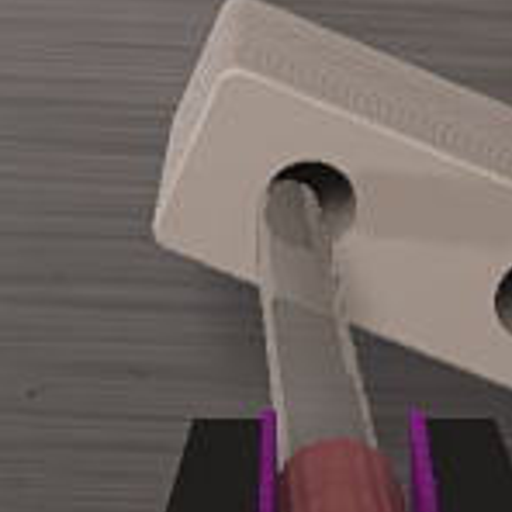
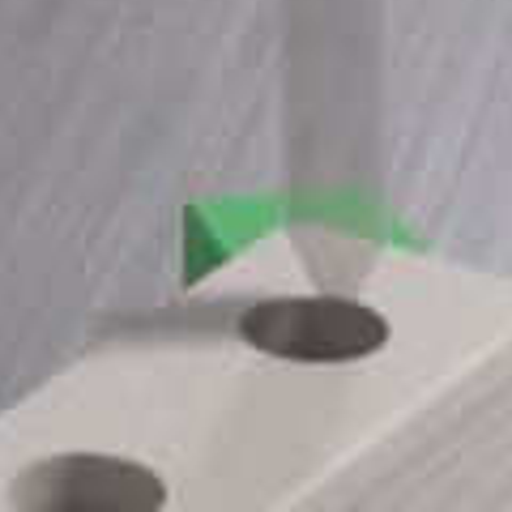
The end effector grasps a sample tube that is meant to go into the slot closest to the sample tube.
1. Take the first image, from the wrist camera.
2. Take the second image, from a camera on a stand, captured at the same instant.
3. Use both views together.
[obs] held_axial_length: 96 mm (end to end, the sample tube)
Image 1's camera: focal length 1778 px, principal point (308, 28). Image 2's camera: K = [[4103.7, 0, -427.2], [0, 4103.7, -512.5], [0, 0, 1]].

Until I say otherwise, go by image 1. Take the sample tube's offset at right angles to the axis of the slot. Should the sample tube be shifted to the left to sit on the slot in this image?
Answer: No
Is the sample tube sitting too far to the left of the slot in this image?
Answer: Yes
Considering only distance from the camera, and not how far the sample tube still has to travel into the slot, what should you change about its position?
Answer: Move it farther from the camera
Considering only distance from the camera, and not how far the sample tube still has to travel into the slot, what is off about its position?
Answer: It is too close to the camera
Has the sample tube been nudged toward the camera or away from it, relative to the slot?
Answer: Toward it
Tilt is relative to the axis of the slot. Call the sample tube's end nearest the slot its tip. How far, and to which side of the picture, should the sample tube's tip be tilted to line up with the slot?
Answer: 2° to the right
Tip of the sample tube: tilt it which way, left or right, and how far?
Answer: 2° to the right
